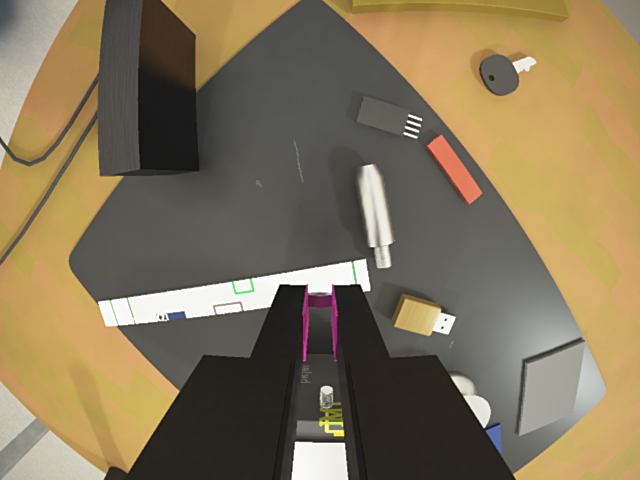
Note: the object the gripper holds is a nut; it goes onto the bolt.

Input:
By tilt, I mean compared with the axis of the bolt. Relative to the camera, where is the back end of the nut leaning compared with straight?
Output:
Away from the camera
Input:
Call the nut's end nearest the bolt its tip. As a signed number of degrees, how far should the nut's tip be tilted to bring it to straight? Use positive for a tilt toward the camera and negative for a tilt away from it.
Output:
-10°
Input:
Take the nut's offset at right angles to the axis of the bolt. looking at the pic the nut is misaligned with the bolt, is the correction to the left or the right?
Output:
to the right
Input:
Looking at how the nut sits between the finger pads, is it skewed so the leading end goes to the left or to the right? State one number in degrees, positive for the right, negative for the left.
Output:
0
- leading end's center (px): (319, 305)
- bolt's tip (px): (326, 389)
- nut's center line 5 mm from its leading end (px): (320, 293)
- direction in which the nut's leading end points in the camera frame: [-0.01, 1.00, 0.01]
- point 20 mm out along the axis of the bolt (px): (327, 352)
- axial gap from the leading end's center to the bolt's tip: 41.9 mm
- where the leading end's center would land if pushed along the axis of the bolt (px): (320, 388)
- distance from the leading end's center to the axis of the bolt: 3.1 mm
